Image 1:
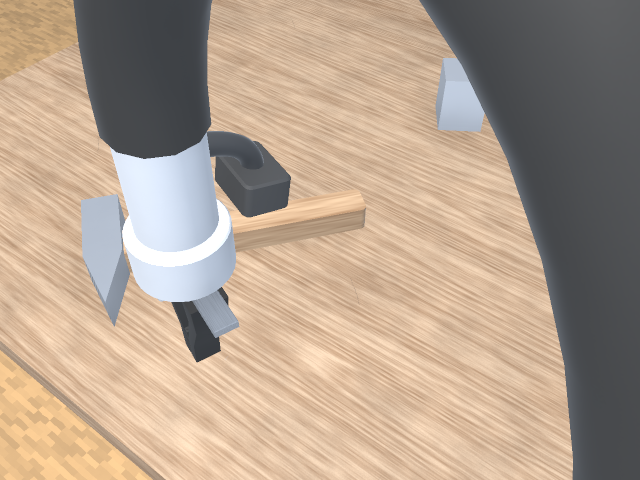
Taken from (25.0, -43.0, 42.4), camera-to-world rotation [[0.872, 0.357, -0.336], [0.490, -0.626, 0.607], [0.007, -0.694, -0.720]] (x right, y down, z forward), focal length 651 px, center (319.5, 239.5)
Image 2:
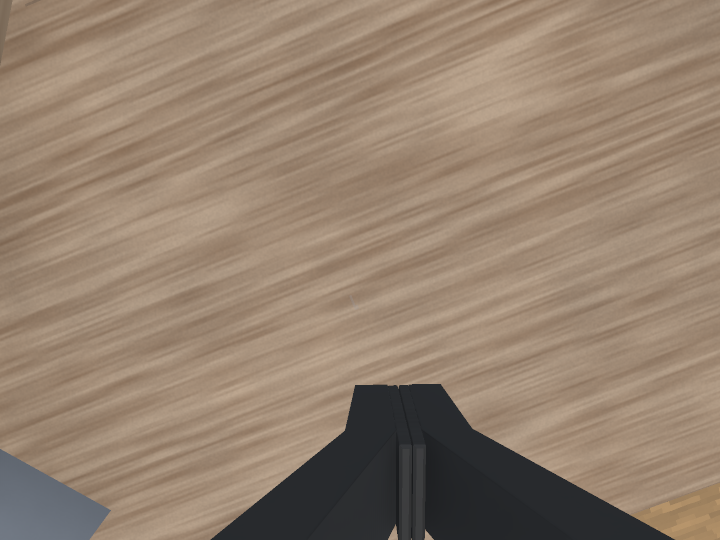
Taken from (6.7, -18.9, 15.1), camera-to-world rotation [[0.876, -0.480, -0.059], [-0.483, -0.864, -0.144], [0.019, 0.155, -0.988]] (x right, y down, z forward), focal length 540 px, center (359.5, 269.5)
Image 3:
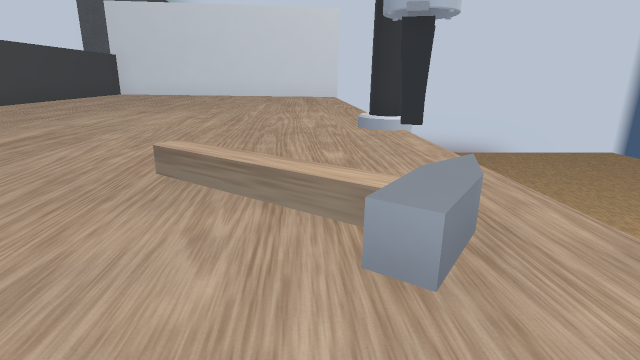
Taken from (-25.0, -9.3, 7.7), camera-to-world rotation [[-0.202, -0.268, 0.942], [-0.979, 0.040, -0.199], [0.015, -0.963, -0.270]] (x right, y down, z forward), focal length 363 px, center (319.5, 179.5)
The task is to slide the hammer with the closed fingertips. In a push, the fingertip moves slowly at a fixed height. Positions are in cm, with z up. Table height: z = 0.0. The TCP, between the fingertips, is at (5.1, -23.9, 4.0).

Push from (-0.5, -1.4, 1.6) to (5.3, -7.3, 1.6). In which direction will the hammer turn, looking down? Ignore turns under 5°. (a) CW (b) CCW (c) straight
a
